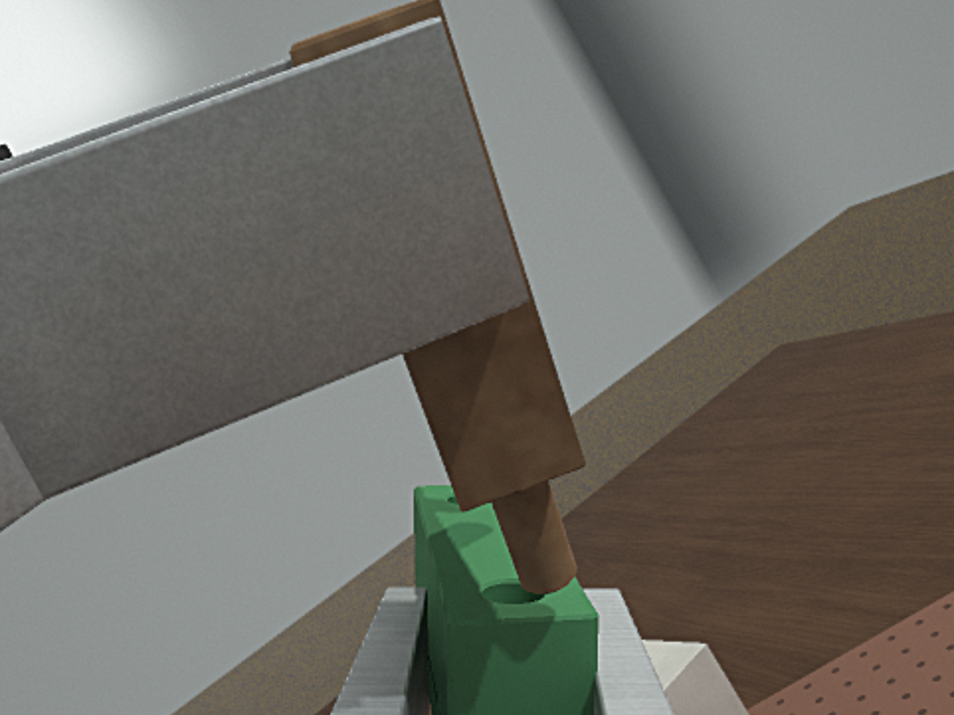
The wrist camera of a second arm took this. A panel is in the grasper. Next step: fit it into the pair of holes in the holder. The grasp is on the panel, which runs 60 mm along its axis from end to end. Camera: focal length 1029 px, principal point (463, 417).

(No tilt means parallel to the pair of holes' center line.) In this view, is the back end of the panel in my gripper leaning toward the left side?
Yes
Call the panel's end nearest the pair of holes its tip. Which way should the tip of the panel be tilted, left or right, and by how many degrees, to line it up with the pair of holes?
Left, 18 degrees
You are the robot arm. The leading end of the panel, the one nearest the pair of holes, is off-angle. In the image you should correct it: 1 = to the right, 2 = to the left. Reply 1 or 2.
2
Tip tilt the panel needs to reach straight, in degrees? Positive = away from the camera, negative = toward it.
-12°
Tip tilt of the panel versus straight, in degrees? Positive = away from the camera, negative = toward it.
+12°
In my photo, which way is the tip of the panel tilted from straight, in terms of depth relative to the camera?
Away from the camera
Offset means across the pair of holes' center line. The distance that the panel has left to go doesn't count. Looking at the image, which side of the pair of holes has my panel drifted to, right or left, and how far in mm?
Right, 3.3 mm
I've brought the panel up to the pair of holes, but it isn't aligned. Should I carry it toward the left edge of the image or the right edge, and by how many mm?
The left edge, 3.3 mm
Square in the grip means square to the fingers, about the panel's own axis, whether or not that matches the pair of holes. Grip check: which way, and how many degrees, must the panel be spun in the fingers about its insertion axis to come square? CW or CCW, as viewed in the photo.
CCW 4°
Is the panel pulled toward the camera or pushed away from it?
pulled
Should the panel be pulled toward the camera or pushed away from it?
pushed
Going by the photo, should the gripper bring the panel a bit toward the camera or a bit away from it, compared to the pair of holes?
A bit away from the camera, 8.5 mm.
